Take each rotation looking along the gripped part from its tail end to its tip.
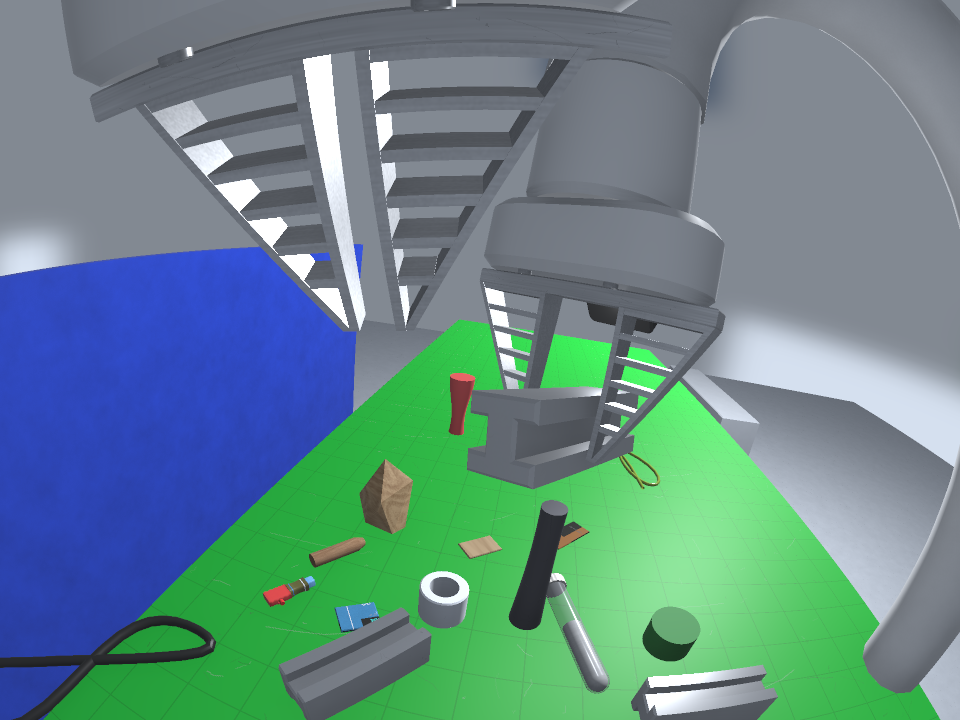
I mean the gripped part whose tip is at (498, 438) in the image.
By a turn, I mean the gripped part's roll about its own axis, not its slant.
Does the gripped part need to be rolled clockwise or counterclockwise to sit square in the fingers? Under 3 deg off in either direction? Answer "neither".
Counterclockwise
